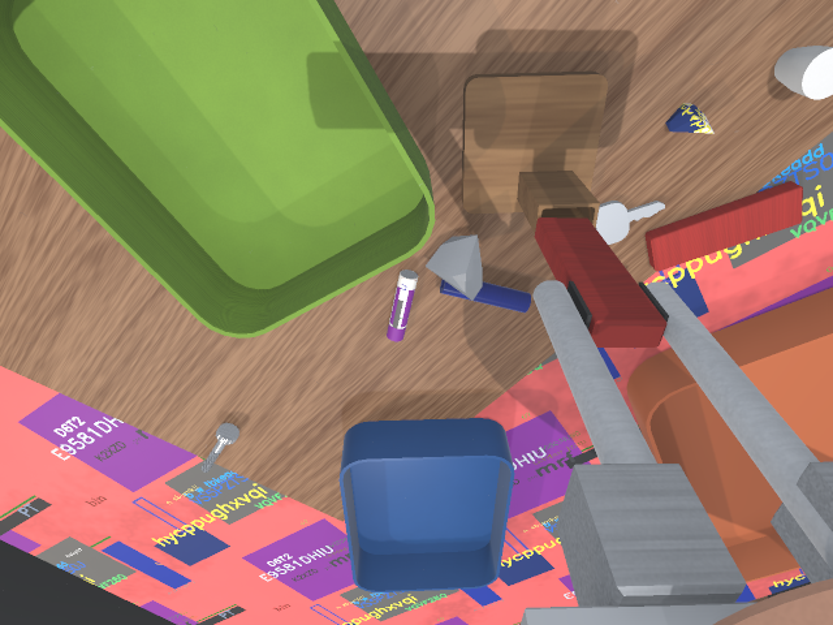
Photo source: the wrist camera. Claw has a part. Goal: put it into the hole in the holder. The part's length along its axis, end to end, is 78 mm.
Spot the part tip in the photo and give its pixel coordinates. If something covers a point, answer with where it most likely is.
(560, 227)
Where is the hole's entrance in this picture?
(567, 219)
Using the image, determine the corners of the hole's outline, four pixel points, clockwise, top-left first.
(542, 209), (595, 207), (591, 230), (539, 232)
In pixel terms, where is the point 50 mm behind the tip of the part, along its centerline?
(599, 288)
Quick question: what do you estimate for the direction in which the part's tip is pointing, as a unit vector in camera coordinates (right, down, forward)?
[-0.05, -0.56, 0.83]
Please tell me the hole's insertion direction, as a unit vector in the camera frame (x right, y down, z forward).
[-0.04, -0.56, 0.83]
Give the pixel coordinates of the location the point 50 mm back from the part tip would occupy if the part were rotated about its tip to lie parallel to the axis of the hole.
(598, 288)
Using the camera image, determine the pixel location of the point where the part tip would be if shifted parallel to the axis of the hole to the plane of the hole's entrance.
(559, 224)
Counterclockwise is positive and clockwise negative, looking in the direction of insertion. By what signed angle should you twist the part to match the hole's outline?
+3°
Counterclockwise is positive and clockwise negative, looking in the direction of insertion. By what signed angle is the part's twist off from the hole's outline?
-3°
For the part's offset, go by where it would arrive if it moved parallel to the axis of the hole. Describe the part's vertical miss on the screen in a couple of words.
Too far down
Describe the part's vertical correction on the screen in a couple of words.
Move it up
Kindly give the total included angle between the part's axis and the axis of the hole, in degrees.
0°
